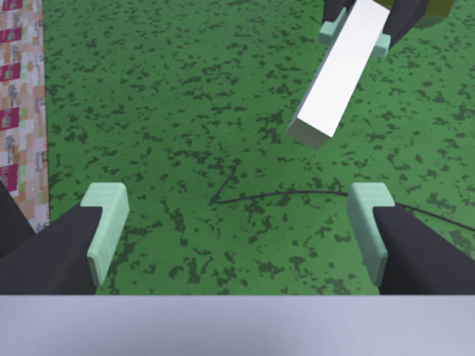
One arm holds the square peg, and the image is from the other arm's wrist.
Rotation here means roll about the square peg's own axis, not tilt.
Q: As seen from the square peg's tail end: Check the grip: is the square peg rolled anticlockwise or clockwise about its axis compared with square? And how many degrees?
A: anticlockwise, 23°
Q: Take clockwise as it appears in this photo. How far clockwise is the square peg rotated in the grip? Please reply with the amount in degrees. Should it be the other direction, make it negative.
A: 23
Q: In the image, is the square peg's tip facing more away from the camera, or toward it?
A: toward
